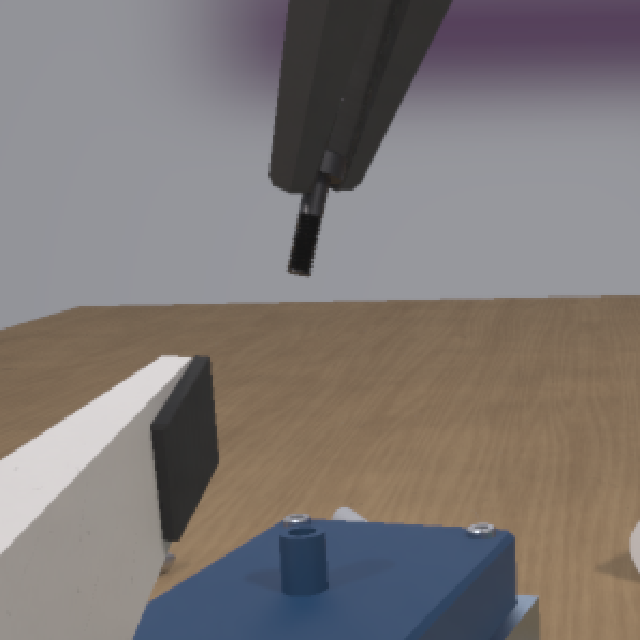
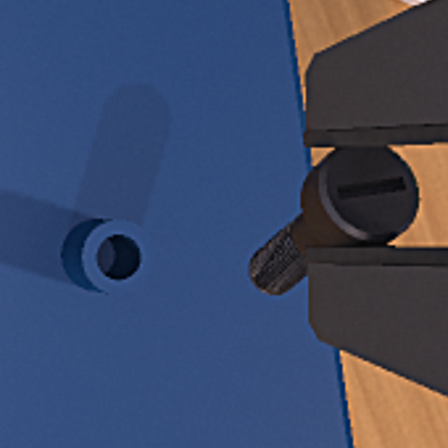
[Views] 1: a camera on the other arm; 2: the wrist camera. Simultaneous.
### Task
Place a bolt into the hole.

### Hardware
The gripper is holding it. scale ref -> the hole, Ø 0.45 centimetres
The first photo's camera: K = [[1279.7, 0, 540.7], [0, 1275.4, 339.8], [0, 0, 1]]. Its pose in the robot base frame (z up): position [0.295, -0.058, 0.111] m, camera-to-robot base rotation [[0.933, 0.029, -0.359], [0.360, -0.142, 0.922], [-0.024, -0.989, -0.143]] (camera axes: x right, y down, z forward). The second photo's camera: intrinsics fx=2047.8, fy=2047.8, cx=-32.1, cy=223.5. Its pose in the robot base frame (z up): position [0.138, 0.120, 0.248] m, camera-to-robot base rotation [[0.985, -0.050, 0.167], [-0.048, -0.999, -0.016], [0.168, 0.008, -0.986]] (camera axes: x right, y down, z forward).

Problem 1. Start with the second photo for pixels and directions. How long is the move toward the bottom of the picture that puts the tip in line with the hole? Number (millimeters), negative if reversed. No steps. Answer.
-0.2
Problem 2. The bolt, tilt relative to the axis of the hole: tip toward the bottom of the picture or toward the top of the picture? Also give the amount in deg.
19° down
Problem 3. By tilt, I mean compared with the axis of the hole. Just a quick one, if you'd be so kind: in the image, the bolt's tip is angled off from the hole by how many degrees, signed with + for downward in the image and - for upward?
+19°
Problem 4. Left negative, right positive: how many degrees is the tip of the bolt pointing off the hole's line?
-4°
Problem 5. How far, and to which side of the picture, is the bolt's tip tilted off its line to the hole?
4° to the left
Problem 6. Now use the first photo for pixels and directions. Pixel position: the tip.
[298, 273]
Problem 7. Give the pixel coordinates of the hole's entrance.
[302, 531]
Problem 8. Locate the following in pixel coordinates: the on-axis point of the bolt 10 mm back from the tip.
[311, 212]
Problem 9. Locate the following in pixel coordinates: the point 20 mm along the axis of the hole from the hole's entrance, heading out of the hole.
[295, 409]
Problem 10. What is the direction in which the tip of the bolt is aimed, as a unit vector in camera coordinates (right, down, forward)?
[-0.17, 0.98, -0.14]
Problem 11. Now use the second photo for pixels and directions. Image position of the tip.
[270, 272]
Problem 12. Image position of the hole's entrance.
[118, 257]
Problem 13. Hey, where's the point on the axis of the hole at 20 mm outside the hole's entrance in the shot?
[172, 262]
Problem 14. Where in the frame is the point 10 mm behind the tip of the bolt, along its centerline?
[319, 231]
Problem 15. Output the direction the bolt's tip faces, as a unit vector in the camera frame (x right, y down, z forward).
[-0.22, 0.32, 0.92]
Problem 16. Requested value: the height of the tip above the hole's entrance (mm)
41.7
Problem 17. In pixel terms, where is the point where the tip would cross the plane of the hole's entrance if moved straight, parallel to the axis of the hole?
[138, 259]
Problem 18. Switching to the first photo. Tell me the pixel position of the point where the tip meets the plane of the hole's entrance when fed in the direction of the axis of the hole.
[311, 533]
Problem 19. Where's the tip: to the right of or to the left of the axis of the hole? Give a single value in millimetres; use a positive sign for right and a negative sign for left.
1.5
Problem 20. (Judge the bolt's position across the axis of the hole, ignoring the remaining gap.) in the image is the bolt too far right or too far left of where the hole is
too far right
